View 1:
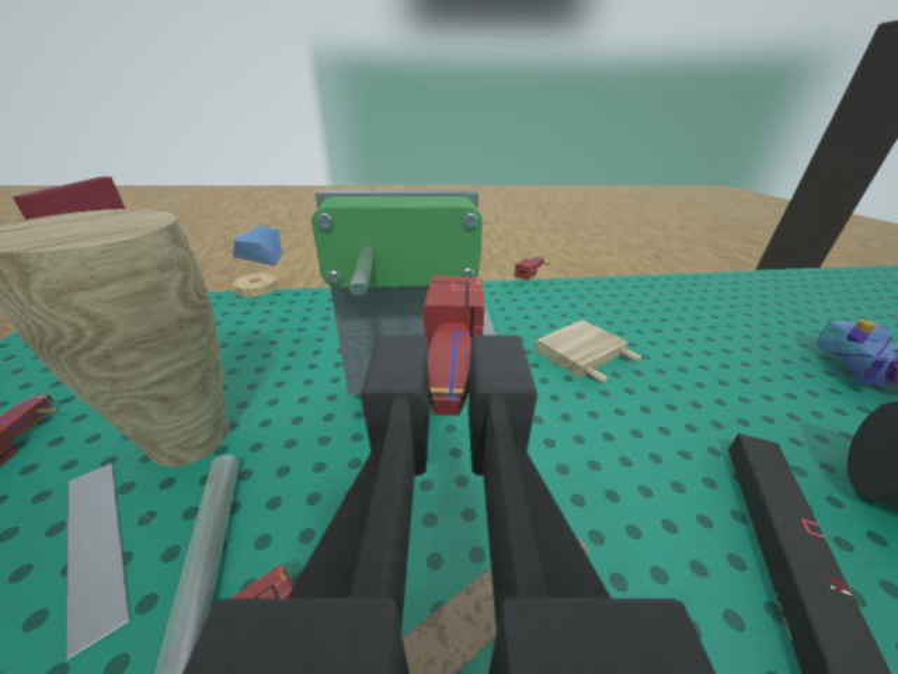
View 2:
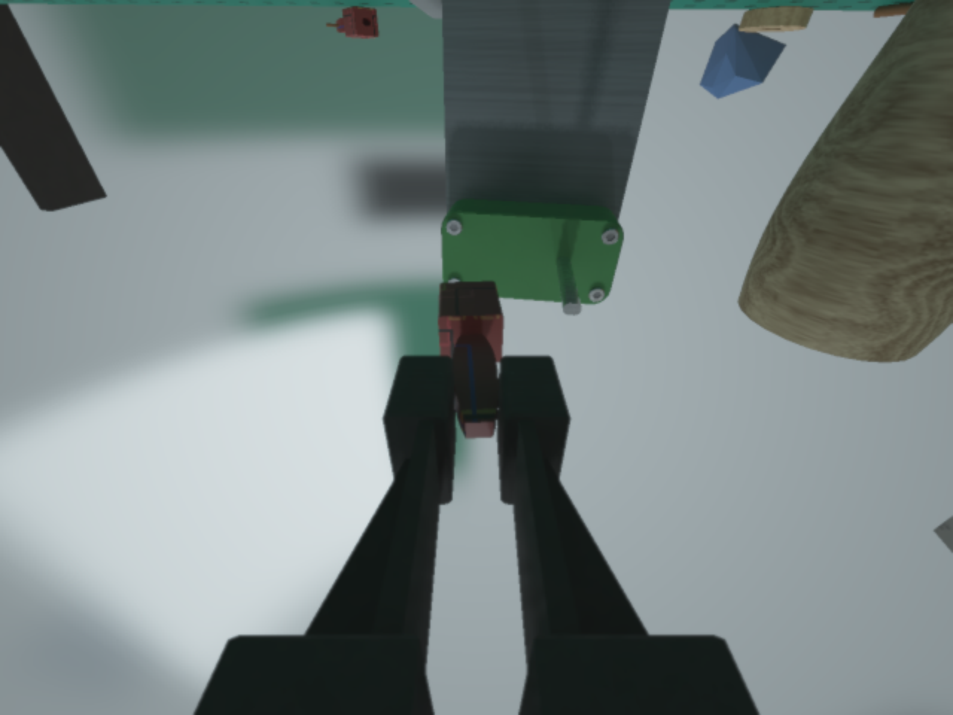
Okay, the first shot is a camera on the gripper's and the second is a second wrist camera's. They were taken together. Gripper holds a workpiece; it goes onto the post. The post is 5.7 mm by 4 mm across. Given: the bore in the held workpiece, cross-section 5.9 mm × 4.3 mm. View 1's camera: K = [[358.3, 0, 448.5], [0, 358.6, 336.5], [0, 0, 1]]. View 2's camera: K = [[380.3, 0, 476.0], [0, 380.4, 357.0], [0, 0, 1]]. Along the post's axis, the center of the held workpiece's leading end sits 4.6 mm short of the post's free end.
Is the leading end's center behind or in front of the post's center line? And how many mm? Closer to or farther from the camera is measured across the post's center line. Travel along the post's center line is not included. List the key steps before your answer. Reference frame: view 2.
View 2: leading end at (467, 303), post at (572, 309)
View 1: leading end at (456, 297), post at (358, 289)
Let g be the gap along the axis, d the offset away from view 2's camera, and s the offset to the right in view 2
s ≈ -31.4 mm
In view 2 it looks -7.9 mm out along the axis: 0.49 g + 0.84 d + 0.23 s = -7.9
In view 1 it looks -5.4 mm out along the axis: 0.43 g - 0.84 d + 0.32 s = -5.4
Solving: g = 4.3 mm, d = -3.3 mm
Final answer: in front, 3.3 mm
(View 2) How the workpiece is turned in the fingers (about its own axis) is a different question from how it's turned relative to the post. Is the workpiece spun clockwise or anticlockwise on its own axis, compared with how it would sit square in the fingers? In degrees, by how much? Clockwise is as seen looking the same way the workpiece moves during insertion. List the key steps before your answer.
Across its leading end, its midline runs from (440, 304) to (495, 303)
Square in the fingers, that would run from (440, 304) to (495, 303)
So it's rolled about 0°
Final answer: 0°
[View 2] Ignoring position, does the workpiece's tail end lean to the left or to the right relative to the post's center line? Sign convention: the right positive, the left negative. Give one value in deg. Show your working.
Leading end at (467, 303)
50 mm back along its center line: (479, 425)
If it were straight, that would be at (434, 424)
The difference has a component of 44.4 px to the right
At about 5.1 px/mm, that's 44.4 / 5.1 = 8.7 mm
Its tail end leans asin(8.7 / 50) = 10° that way, so its leading end points to the left
Final answer: +10
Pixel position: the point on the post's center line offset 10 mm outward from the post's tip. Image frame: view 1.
(355, 303)
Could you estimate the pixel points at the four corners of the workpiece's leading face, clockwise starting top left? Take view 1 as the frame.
(431, 275), (483, 276), (481, 318), (432, 316)
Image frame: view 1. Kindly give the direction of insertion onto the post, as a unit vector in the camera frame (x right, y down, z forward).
[-0.11, -0.53, 0.84]
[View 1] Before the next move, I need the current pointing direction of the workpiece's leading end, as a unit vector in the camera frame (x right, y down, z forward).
[0.06, -0.53, 0.84]
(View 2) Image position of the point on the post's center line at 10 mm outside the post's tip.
(575, 326)
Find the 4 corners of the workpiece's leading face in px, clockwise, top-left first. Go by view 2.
(439, 281), (495, 280), (494, 324), (441, 326)
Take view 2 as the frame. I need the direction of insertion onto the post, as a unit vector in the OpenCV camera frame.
[0.11, -0.58, 0.80]
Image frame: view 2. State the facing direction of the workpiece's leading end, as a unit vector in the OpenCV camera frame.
[-0.06, -0.59, 0.81]
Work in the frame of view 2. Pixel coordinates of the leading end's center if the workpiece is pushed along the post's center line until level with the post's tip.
(469, 297)
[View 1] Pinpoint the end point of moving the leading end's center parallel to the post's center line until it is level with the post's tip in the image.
(455, 291)
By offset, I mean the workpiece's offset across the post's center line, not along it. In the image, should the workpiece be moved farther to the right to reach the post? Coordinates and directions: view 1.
No
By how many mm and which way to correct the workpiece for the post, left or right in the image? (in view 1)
31.6 mm left
